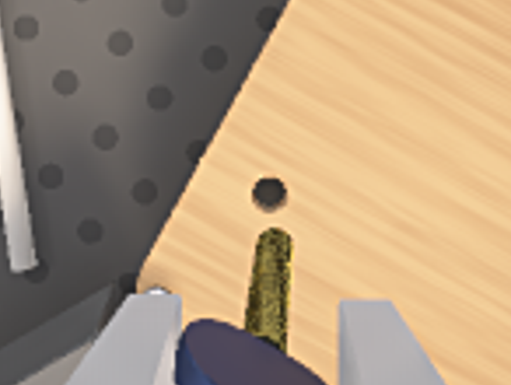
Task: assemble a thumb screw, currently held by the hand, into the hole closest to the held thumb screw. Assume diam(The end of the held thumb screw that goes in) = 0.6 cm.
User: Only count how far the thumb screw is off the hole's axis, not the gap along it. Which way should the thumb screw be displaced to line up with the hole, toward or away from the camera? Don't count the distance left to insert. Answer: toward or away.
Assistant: toward

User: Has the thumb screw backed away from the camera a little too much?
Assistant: Yes

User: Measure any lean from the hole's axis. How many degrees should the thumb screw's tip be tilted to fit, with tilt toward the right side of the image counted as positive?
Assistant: -3°

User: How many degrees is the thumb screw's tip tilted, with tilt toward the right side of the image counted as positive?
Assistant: 3°

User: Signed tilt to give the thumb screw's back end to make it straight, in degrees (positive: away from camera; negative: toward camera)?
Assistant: -4°

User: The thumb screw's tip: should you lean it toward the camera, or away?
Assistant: away

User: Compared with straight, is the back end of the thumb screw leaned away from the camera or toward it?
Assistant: Away from the camera
